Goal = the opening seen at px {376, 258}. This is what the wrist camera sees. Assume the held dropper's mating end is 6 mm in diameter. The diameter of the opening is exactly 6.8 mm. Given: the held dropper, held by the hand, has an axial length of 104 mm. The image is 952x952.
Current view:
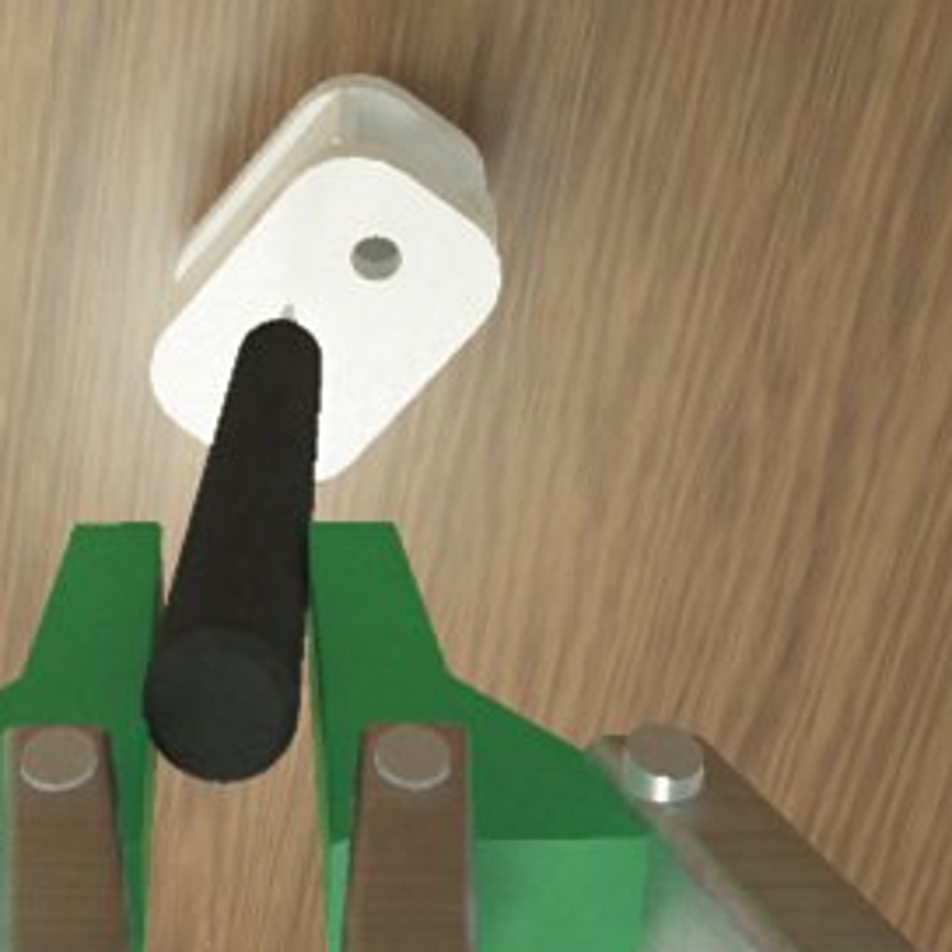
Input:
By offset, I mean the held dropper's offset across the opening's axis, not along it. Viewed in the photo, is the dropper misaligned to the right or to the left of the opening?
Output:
Left

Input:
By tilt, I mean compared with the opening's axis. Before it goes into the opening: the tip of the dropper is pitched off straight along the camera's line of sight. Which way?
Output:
Away from the lens

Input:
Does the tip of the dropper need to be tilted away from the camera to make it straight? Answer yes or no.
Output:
no

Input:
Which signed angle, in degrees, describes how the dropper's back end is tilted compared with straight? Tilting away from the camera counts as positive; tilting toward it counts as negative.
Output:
-16°

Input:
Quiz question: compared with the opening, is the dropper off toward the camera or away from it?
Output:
Away from it

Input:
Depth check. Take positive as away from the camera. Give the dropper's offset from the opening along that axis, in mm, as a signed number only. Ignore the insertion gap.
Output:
+7
